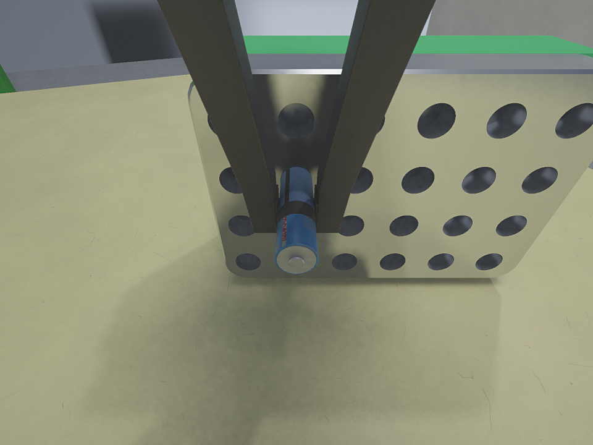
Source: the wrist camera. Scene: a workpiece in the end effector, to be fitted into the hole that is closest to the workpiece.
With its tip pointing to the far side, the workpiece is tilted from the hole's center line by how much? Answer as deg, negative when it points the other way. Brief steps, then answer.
Tip at (296, 180)
50 mm back along its center line: (296, 260)
If it were straight, that would be at (296, 264)
The difference has a component of 4.0 px to the near side
At about 2.04 px/mm, that's 4.0 / 2.04 = 2.0 mm
Its tail end leans asin(2.0 / 50) = 2° that way, so its tip points to the far side
=> 2

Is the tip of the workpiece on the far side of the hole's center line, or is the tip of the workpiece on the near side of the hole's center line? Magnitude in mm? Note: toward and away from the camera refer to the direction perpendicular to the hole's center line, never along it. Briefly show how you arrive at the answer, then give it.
Tip at (296, 180), hole at (296, 180)
Gap along the axis ≈ 1.8 mm
Pushed straight in, it lands at (296, 178)
Its miss has a component of 2.3 px to the near side
Scale that way ≈ 1.84 px/mm
Offset = 2.3 / 1.84 = 1.2 mm
=> 1.2 mm to the near side
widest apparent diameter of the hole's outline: 32 px
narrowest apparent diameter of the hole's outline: 27 px
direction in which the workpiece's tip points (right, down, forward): [0.00, -0.63, 0.78]
